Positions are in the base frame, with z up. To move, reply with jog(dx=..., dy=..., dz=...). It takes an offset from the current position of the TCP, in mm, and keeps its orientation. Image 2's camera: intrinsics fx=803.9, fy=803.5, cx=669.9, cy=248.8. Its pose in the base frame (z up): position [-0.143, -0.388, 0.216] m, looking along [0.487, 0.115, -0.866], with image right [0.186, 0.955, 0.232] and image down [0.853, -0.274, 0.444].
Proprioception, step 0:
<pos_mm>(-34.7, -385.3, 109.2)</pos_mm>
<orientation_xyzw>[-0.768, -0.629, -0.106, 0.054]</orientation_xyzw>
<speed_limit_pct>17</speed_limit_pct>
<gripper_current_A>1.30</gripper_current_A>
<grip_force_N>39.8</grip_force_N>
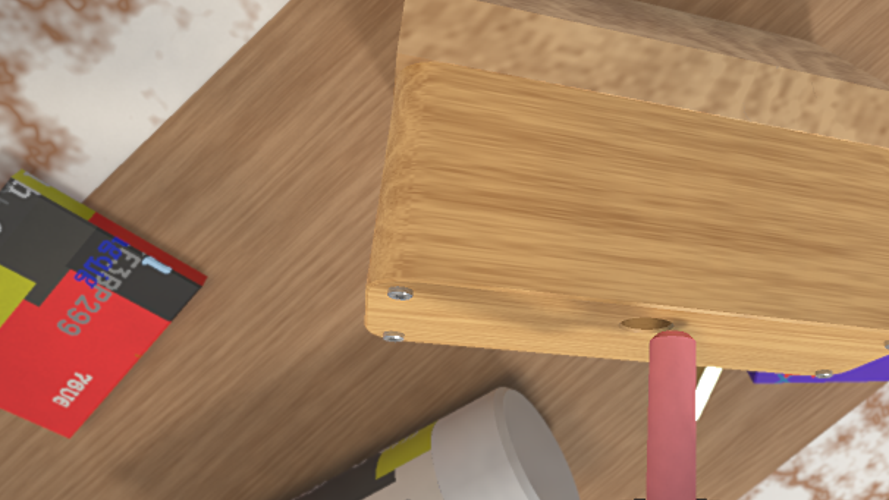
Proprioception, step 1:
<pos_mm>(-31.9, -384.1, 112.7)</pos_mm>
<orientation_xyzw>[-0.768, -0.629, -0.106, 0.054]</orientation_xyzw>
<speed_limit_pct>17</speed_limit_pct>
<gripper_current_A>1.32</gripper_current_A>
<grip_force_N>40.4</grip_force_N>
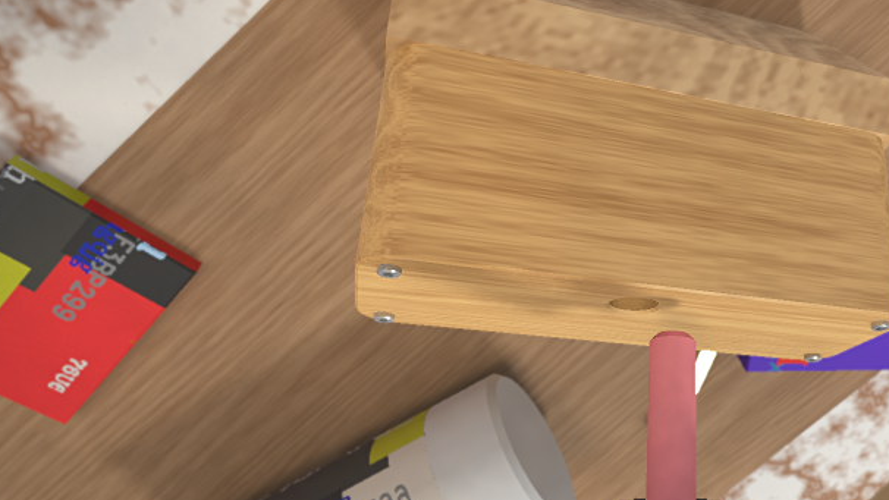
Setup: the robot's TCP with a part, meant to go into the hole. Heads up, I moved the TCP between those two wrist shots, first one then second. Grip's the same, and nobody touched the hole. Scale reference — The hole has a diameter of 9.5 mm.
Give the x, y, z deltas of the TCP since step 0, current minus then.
(2.8, 1.2, 3.5)

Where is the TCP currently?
(-31.9, -384.1, 112.7)

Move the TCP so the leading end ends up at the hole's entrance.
jog(dx=-4.1, dy=-5.3, dz=-6.9)
